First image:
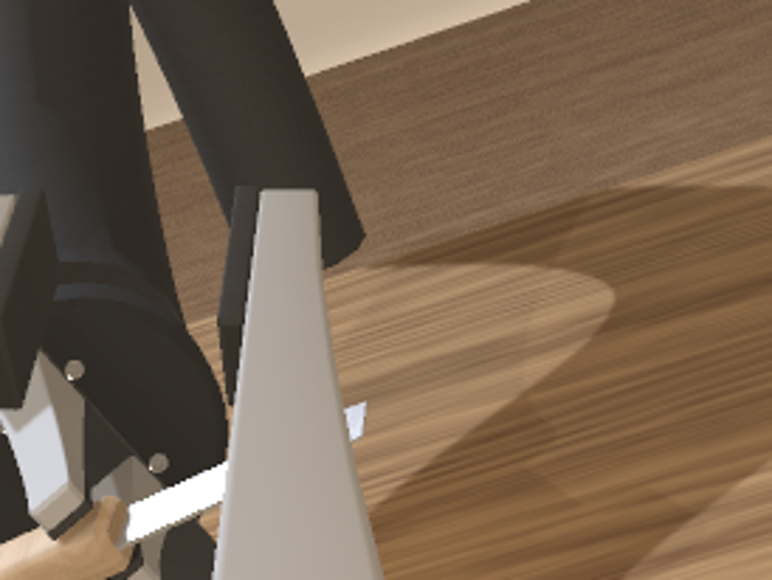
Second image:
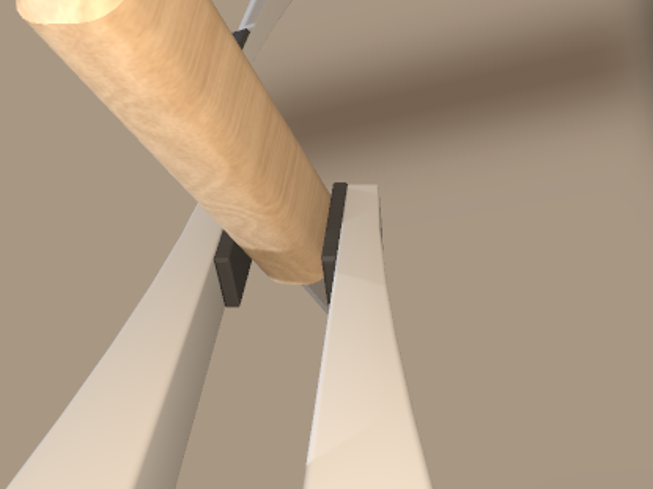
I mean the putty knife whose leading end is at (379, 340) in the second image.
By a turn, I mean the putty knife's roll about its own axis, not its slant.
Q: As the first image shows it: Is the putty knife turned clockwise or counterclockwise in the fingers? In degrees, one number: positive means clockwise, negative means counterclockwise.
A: -7
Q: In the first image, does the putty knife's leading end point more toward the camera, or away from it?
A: Toward
